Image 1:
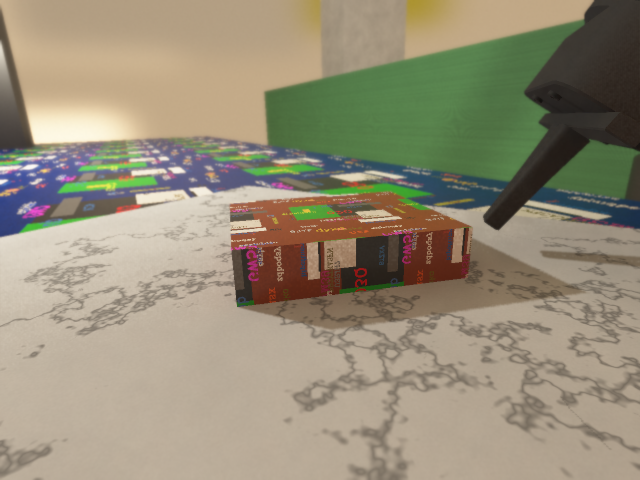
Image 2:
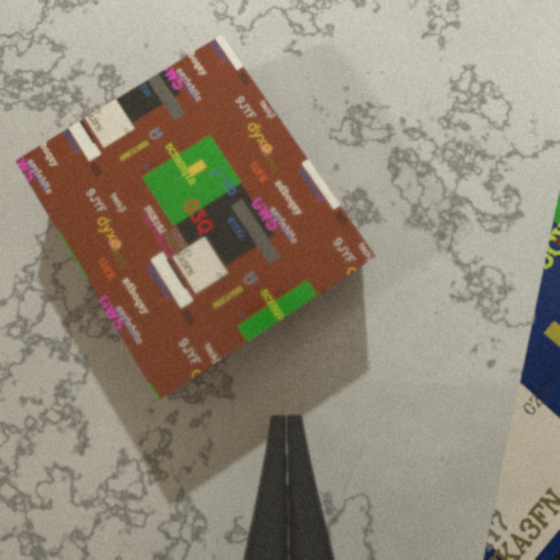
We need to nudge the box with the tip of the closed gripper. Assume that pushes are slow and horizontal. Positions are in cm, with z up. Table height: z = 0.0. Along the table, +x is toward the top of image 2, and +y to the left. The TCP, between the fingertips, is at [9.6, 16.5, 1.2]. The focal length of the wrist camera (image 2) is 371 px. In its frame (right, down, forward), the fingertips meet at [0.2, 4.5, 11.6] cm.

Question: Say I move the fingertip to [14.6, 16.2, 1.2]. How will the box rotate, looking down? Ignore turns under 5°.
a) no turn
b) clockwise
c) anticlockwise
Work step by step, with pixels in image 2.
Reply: The push goes from [286, 422] to [295, 264].
In image 2, it goes mostly up.
The center of mass is at [199, 216].
The push's line passes right of the center of mass.
Pushing up, right of the center of mass, turns it counterclockwise.
Answer: c

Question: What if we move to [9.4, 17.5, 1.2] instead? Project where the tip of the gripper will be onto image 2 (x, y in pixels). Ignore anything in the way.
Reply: [254, 426]
